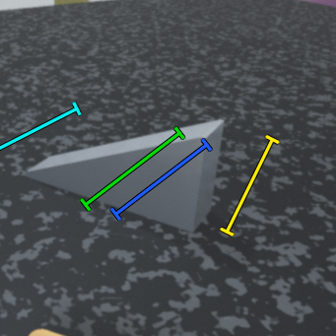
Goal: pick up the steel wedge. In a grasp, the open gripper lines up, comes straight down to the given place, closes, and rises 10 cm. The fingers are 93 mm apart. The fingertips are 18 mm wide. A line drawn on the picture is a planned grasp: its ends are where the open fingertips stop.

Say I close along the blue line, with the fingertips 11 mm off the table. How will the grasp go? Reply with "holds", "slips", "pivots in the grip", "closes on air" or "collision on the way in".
holds
